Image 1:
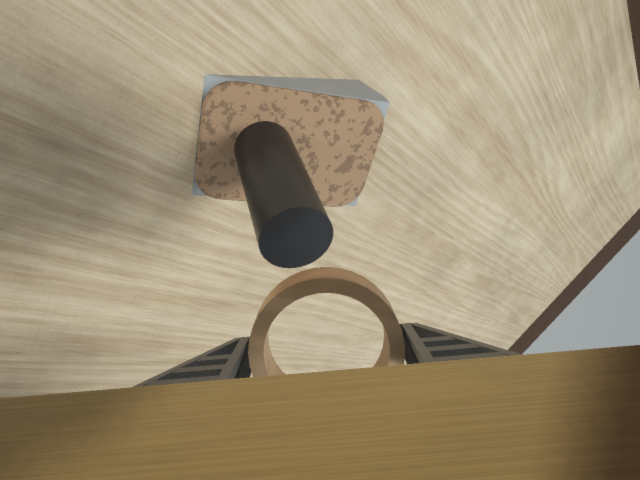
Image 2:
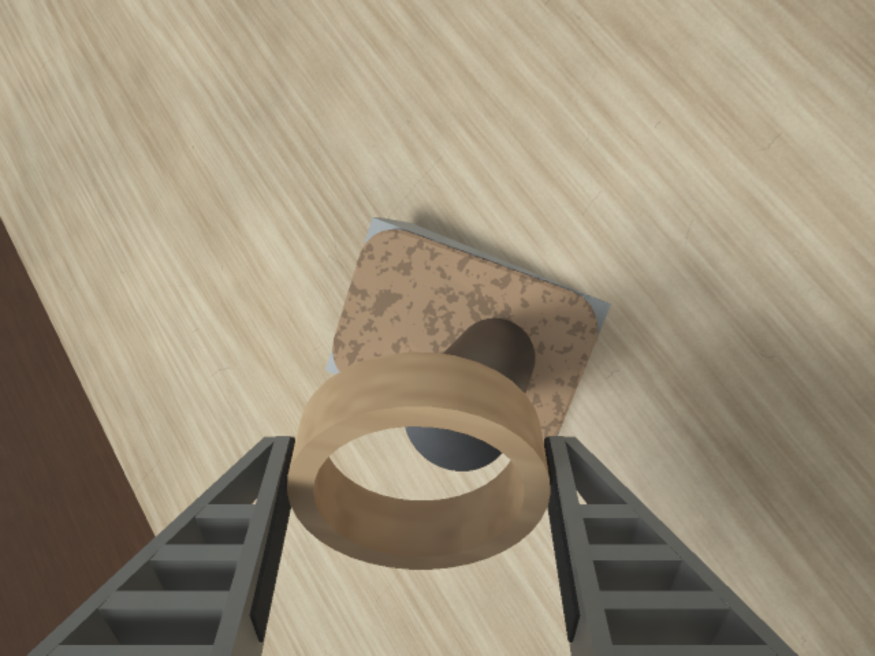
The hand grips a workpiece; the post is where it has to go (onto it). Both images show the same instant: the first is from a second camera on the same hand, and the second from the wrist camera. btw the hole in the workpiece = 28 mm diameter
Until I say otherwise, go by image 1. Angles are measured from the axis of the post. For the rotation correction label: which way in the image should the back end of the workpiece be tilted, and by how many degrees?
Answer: Right, 6°

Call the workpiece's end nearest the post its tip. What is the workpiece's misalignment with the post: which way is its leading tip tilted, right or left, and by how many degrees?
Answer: Right, 6 degrees

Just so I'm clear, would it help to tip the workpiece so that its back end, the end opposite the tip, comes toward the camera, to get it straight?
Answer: No

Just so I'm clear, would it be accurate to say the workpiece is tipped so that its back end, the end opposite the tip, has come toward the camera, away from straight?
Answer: Yes

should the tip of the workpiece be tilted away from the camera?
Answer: no

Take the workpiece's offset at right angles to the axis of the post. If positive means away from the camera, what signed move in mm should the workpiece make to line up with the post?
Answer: -6.0 mm
